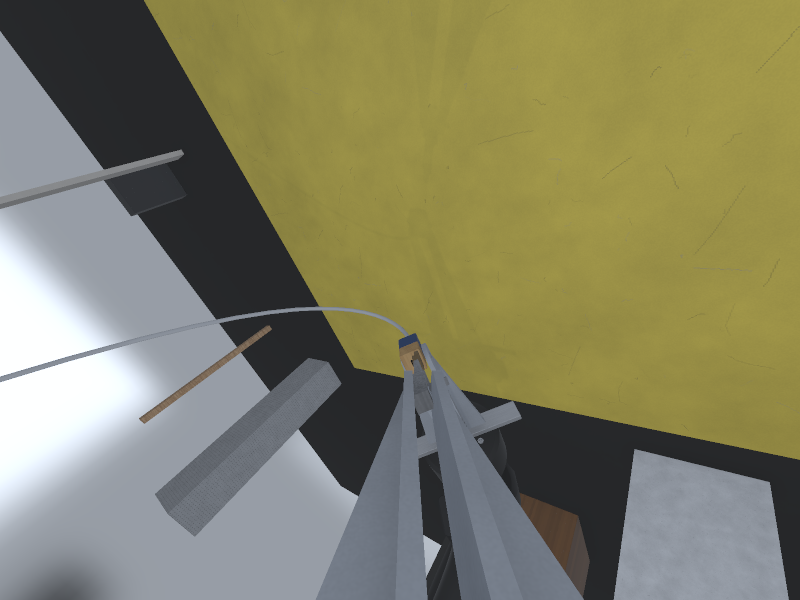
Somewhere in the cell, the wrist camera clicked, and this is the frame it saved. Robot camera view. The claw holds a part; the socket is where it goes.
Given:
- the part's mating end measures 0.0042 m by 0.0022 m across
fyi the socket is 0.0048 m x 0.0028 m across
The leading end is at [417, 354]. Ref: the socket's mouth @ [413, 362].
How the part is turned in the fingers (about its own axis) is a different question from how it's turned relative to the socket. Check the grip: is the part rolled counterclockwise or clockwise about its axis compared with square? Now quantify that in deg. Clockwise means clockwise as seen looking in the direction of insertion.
Unclear from this view: probably between 8° clockwise and 33° counterclockwise. A closer look or another angle would help.
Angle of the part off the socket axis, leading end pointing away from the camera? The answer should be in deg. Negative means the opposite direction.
12
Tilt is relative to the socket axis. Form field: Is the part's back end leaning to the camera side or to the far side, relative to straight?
The back end leans 12° to the camera side.
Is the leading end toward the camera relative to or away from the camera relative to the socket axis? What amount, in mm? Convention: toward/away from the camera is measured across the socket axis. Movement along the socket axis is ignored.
Toward, 19 mm
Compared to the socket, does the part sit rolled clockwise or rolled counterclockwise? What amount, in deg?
Can't tell exactly from this view: probably between 12° clockwise and 28° counterclockwise. I'd look again from closer, or from another side.
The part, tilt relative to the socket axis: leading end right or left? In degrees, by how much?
Right, 1°
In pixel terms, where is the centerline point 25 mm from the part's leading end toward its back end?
[419, 370]
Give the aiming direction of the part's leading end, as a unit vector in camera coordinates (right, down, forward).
[-0.02, -0.14, 0.99]
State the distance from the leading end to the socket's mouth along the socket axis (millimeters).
24 mm
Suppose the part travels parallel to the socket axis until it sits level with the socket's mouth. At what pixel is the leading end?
[413, 335]
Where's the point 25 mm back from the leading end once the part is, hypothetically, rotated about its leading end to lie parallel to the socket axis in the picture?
[421, 380]
